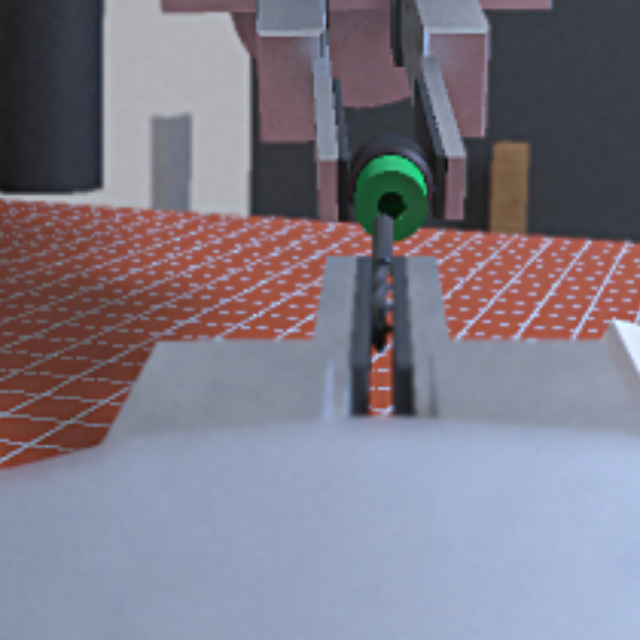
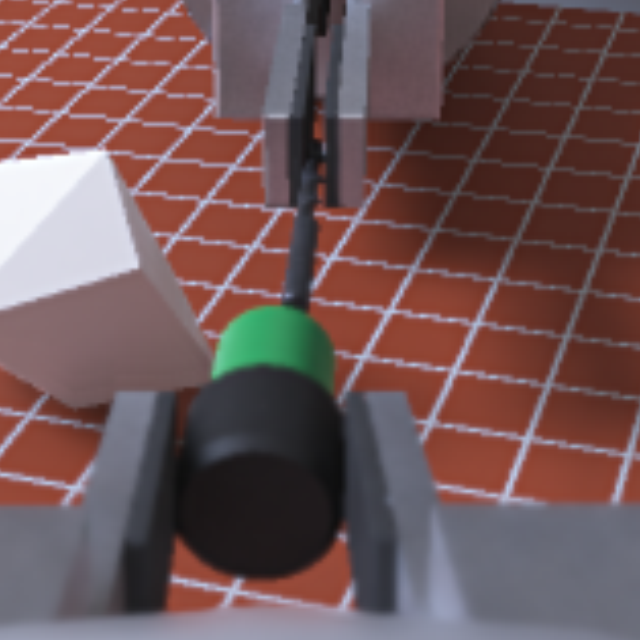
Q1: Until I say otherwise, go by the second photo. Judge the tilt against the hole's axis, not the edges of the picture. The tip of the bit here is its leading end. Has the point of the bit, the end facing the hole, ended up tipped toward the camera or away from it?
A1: Toward the camera

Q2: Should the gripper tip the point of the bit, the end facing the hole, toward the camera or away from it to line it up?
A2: Away from it

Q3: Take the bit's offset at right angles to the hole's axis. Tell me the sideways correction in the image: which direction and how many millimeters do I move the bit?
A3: Left, 1.2 mm
